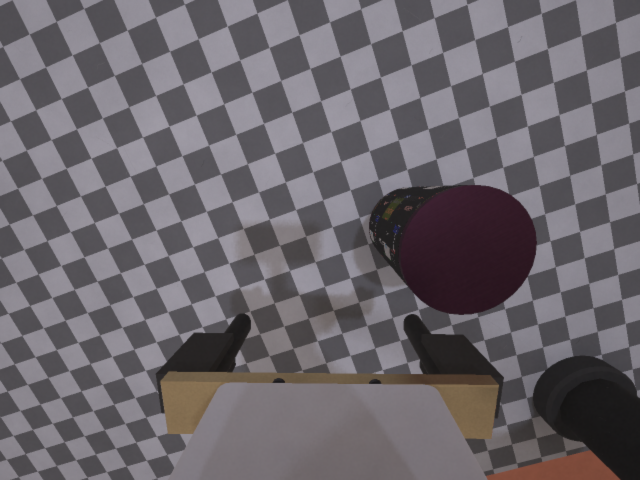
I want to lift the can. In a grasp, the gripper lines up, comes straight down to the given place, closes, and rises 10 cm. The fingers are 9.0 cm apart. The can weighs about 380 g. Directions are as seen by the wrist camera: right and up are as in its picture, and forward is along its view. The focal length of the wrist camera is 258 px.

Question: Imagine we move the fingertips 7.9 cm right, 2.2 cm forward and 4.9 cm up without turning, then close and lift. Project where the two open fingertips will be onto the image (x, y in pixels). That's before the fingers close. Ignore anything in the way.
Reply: (375, 240) and (510, 240)

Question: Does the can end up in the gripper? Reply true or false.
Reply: true

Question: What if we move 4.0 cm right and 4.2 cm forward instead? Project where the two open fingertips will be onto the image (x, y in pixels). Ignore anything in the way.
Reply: (319, 305) and (439, 305)

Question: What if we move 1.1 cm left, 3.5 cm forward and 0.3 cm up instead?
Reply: (248, 303) and (372, 304)

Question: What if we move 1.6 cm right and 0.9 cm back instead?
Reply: (275, 328) and (437, 329)

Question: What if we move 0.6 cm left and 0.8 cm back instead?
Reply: (235, 328) and (396, 329)
